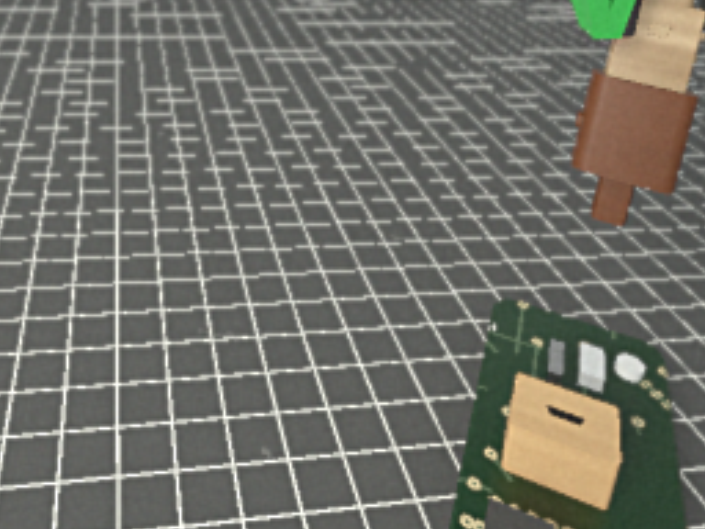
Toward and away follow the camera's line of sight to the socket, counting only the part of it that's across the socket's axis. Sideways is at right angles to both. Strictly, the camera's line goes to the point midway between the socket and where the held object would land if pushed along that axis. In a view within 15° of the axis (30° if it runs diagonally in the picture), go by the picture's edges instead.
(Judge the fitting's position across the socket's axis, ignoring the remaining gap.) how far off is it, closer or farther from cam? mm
farther, 12.3 mm

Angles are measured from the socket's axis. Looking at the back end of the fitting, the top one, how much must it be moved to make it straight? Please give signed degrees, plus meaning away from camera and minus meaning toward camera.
-14°

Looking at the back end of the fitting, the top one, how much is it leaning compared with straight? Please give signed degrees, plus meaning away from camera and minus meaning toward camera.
+14°

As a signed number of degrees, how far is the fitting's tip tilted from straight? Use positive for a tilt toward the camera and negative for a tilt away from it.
+14°
